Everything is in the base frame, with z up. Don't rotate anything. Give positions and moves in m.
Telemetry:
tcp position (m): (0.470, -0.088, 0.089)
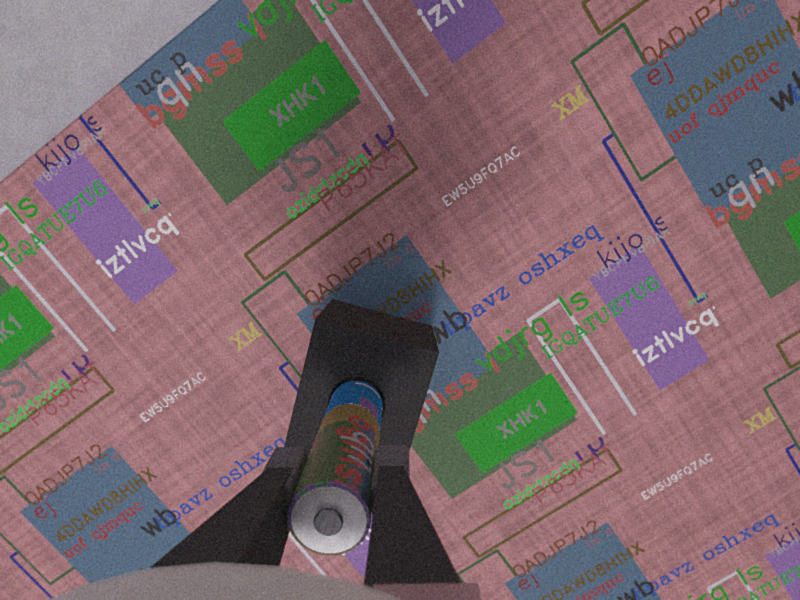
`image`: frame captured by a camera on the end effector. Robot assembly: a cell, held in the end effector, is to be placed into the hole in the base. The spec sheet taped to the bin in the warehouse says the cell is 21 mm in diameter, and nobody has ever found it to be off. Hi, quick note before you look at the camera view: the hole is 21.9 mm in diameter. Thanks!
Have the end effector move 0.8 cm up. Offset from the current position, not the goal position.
(0.000, 0.000, 0.008)
